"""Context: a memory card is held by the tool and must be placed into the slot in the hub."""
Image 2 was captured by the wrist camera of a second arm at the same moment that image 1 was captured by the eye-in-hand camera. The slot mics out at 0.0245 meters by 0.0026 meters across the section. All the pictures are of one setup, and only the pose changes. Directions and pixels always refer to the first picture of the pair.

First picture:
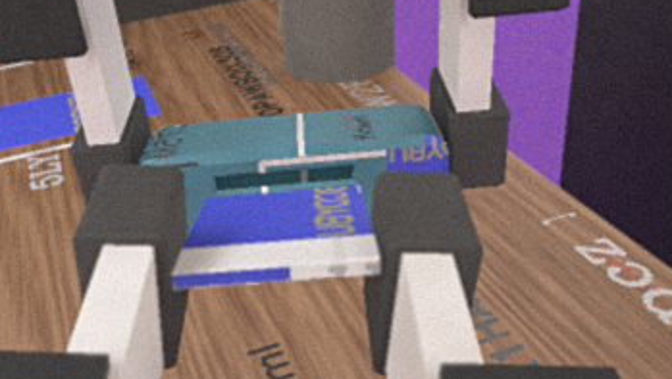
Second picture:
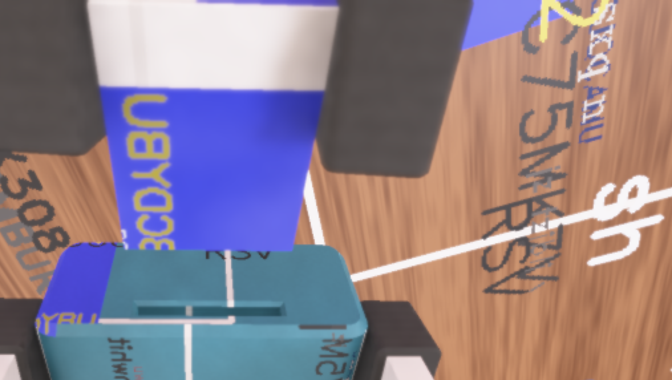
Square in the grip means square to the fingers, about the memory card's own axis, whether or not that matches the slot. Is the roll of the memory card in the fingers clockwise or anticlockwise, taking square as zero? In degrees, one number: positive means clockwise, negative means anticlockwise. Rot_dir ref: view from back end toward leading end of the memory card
-6.9
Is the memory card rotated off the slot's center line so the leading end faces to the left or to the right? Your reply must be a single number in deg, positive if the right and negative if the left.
+1.5
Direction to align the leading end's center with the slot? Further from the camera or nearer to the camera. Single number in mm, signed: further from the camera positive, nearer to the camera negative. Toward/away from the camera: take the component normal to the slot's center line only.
+3.8
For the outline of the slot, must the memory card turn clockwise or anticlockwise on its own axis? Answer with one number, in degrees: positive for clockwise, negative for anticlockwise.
0.0
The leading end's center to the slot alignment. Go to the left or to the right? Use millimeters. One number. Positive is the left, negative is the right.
-0.1
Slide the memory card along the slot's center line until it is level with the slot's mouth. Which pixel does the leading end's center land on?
(284, 159)
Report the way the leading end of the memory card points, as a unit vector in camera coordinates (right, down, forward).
[0.04, -0.26, 0.96]

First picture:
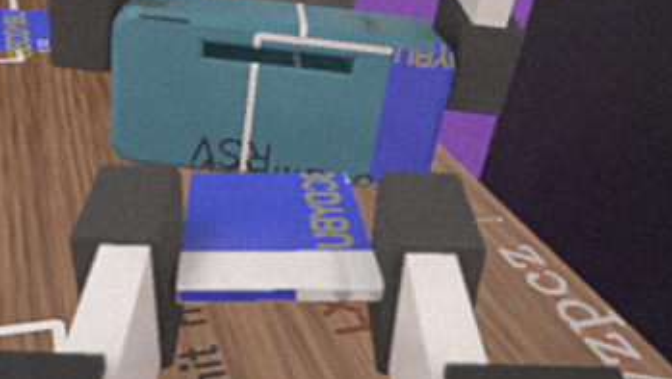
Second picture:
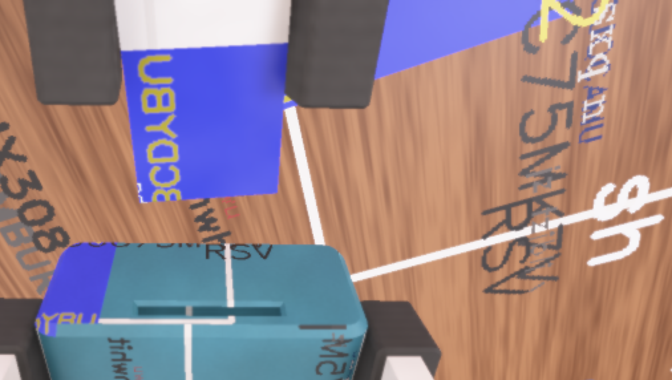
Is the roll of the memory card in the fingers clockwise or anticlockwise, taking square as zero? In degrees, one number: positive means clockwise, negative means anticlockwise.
0.0
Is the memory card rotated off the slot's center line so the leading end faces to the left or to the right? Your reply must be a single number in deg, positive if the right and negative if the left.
-2.1
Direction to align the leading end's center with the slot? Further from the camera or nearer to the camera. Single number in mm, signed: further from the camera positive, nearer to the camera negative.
-15.1
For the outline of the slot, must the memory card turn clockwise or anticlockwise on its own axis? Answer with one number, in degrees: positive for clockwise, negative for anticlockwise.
+5.6
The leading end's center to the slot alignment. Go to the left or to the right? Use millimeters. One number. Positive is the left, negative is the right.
-2.2
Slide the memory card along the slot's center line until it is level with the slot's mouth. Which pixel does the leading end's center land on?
(268, 146)
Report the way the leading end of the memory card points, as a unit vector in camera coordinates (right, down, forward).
[-0.05, -0.44, 0.90]

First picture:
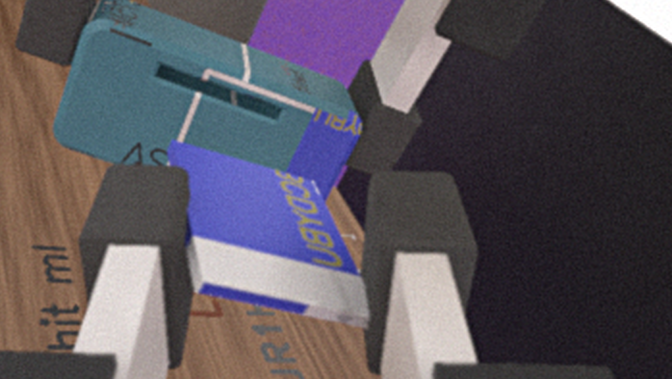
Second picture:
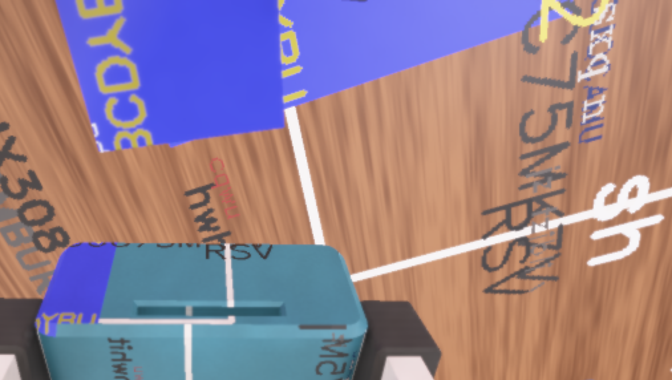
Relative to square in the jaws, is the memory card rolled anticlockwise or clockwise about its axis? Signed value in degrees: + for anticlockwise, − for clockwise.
-24.4
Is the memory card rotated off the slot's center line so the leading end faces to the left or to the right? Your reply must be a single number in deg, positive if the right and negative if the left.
-7.7
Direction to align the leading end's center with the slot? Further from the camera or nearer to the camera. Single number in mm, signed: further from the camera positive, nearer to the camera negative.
-0.1
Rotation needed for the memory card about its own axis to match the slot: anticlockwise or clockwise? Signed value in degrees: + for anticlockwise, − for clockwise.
+1.7
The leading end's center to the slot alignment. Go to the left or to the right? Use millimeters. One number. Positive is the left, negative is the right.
+3.0
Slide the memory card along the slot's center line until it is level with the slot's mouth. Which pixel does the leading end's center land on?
(236, 94)
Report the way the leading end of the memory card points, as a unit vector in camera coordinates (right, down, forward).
[-0.22, -0.54, 0.81]

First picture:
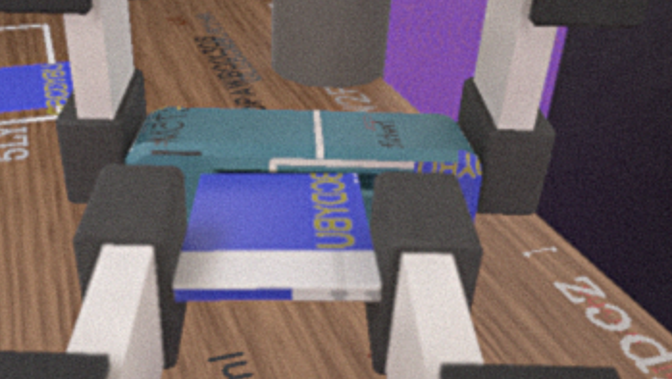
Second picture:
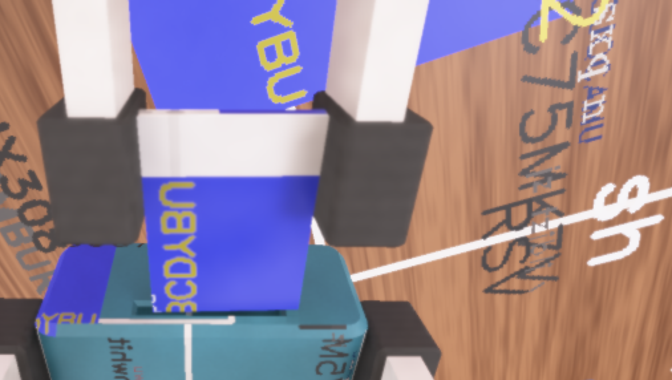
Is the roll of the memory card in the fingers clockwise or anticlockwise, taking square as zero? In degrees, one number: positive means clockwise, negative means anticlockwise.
-1.9
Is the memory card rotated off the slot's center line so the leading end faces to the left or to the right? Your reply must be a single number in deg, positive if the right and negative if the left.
-0.3
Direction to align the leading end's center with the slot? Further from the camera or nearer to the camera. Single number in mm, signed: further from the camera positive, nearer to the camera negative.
+0.9
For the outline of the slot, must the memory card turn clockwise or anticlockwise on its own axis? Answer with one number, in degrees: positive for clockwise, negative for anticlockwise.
+1.9
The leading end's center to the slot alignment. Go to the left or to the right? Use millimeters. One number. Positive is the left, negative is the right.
-2.7
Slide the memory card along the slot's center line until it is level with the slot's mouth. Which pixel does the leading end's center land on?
(278, 177)
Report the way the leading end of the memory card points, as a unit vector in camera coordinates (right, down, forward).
[0.01, -0.43, 0.90]

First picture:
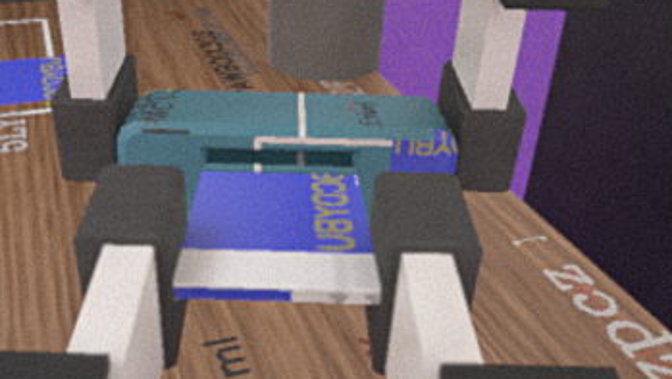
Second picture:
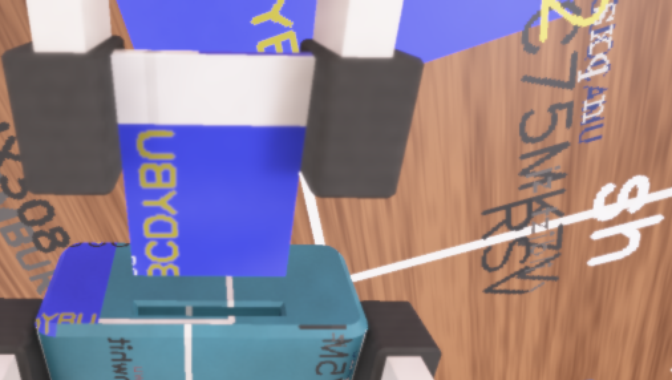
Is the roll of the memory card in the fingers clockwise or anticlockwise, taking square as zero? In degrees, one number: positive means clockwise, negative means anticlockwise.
0.0
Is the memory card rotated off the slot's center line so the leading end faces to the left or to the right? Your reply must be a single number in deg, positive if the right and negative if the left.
0.0
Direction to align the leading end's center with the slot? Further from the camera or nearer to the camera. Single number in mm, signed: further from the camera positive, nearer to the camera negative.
0.0
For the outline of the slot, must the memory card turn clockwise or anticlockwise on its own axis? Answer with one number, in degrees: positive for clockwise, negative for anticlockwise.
0.0
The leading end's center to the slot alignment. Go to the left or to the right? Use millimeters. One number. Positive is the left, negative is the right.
0.0
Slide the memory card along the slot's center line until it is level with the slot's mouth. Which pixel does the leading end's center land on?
(280, 159)
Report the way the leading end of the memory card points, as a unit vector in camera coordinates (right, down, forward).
[0.01, -0.44, 0.90]

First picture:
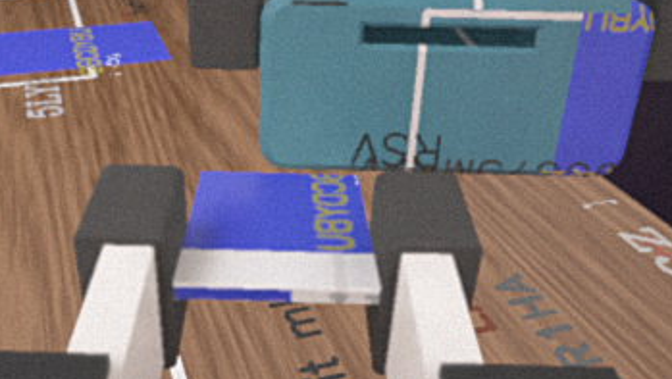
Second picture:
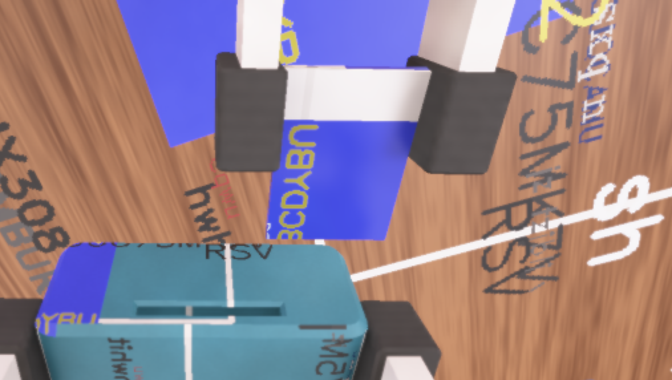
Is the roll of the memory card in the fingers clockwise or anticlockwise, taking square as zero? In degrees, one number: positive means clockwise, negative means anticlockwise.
0.0
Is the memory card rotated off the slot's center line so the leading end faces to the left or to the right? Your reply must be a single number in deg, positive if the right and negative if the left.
0.0
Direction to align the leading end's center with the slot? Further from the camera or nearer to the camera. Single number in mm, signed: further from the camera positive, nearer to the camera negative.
-14.4
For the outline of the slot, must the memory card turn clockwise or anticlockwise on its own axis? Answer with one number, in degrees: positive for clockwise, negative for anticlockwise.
0.0
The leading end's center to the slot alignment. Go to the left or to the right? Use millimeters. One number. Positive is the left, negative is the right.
-29.3
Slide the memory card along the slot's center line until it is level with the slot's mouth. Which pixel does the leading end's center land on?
(279, 178)
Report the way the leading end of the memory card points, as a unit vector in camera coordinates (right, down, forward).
[0.01, -0.44, 0.90]
